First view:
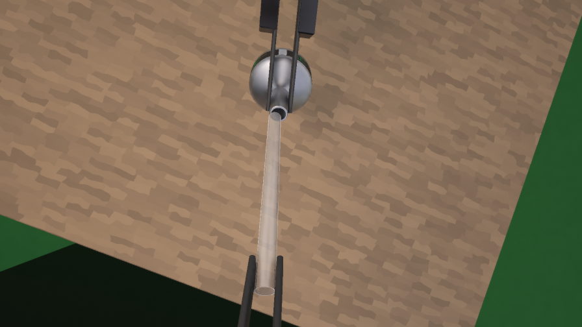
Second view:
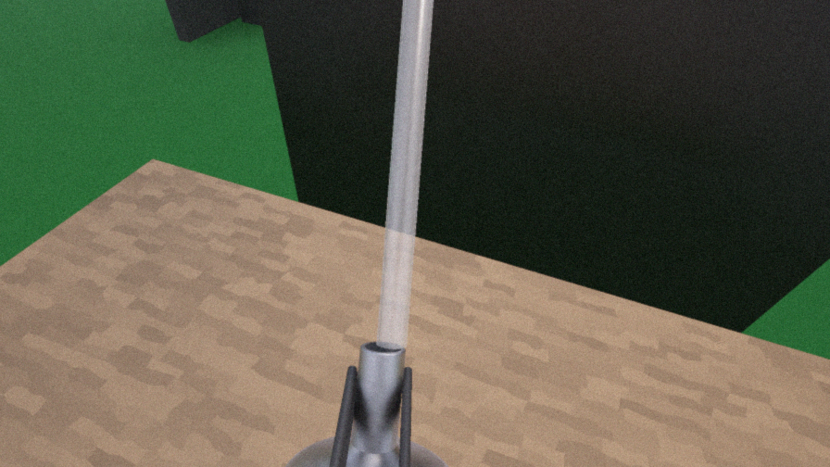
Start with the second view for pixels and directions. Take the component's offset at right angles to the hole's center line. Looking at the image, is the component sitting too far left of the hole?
No

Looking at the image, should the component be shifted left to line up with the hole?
Yes

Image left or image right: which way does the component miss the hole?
Image right

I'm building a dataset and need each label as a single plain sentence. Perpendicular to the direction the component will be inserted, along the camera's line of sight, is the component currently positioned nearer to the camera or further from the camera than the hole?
It is positioned further from the camera.
